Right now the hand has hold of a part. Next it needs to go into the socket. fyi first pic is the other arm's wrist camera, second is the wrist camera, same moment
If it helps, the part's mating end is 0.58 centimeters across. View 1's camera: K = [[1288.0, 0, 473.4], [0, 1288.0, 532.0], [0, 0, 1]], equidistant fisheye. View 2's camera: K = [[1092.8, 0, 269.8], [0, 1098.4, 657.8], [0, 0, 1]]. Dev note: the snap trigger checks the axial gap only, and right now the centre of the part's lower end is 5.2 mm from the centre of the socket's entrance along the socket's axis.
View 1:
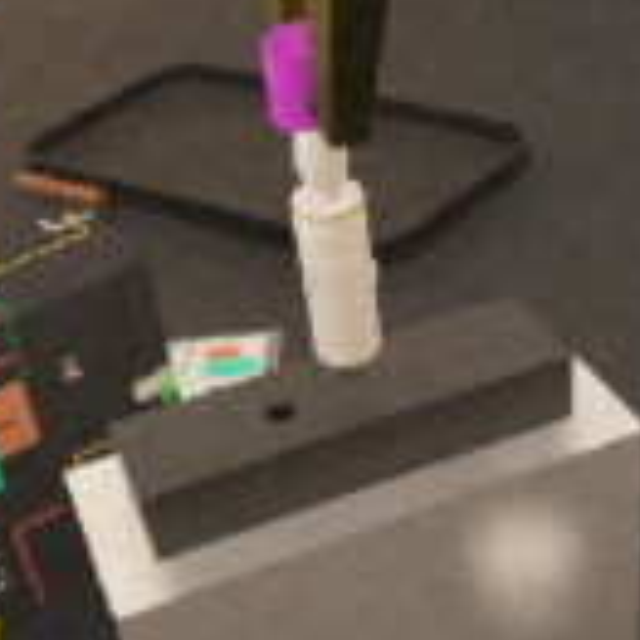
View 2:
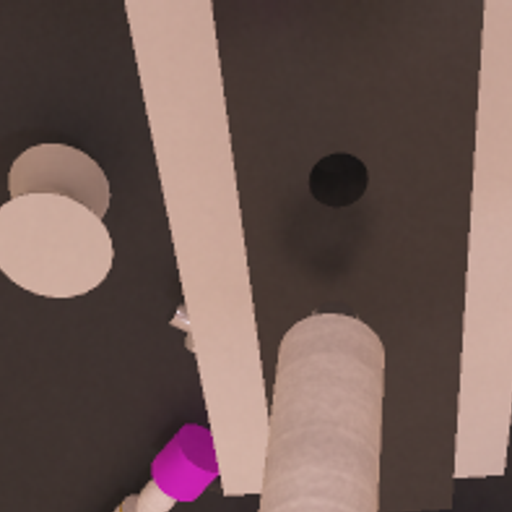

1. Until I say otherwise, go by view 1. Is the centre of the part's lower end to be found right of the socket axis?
yes
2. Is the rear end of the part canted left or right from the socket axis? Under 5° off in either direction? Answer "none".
none
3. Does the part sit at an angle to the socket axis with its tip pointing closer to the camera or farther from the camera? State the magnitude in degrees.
6.0° farther
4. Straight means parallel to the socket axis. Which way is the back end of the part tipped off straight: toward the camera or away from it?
The back end is tipped toward the camera.
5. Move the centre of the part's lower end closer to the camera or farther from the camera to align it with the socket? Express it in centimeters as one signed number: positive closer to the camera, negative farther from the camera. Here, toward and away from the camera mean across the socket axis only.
0.25
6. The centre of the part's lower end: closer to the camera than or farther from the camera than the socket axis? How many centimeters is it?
0.25 cm farther
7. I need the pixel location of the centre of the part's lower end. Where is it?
(352, 371)
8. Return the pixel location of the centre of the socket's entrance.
(281, 413)
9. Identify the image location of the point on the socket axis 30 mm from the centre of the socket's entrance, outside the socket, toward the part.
(256, 279)
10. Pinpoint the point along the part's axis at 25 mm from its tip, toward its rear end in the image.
(336, 266)
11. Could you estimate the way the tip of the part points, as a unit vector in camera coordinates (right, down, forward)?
[0.04, 0.66, 0.75]
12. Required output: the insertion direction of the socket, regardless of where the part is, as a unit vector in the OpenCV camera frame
[0.06, 0.74, 0.67]
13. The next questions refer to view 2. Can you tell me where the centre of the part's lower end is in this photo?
(334, 320)
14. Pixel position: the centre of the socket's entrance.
(338, 180)
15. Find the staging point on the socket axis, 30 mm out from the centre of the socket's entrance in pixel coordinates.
(353, 373)
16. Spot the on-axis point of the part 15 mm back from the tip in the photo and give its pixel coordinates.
(327, 408)
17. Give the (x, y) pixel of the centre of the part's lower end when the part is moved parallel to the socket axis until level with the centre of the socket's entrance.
(332, 291)
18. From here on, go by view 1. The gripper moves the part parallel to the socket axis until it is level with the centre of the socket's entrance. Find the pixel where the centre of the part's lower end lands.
(355, 393)
